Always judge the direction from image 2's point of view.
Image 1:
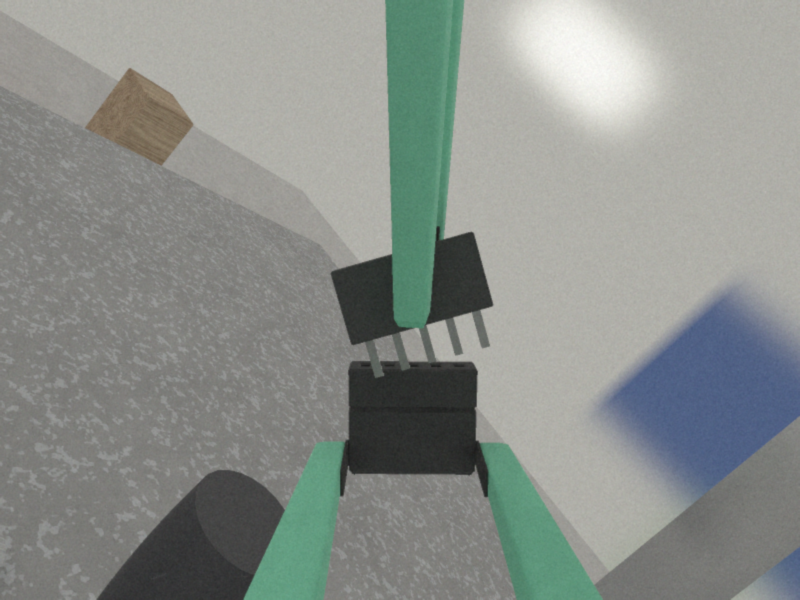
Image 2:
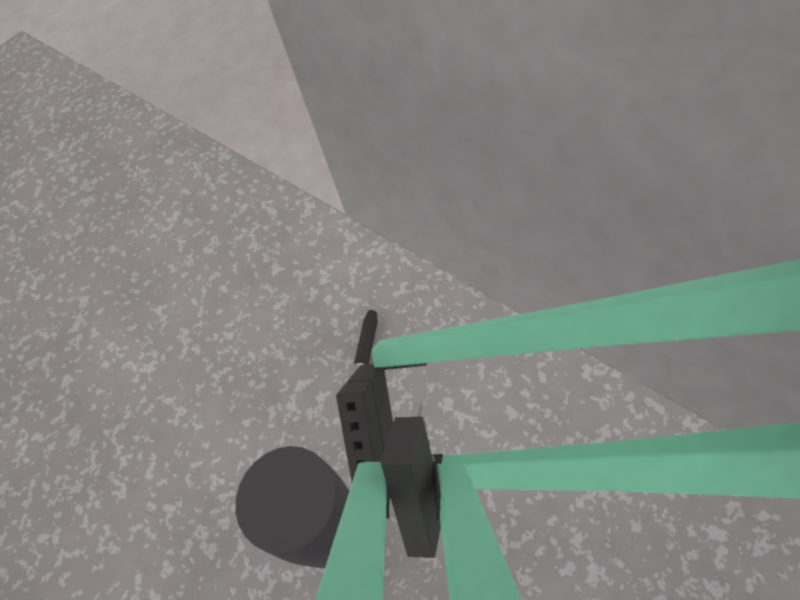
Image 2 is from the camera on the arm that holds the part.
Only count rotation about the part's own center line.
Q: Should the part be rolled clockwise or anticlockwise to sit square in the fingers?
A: Clockwise
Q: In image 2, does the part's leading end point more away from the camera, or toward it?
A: Away
